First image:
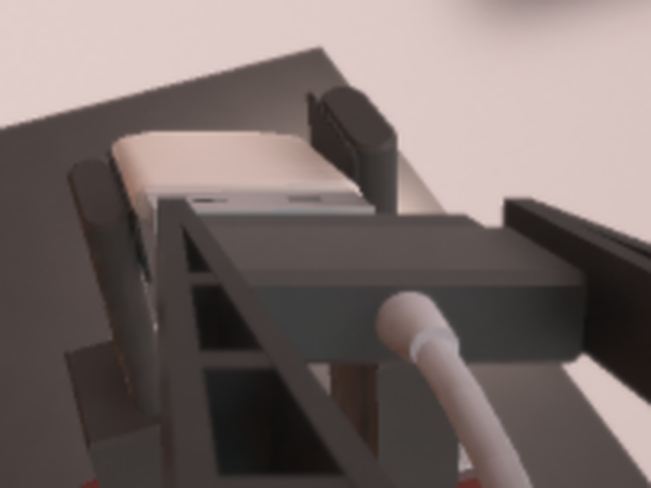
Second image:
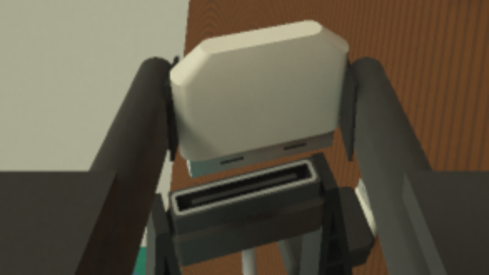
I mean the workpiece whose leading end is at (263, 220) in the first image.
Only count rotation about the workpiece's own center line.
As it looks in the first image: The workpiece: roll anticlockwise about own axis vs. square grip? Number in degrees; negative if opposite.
-16.7

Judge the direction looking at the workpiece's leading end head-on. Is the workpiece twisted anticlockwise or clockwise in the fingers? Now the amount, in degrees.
clockwise, 16.7 deg

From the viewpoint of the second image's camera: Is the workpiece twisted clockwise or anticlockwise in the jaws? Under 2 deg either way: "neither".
anticlockwise
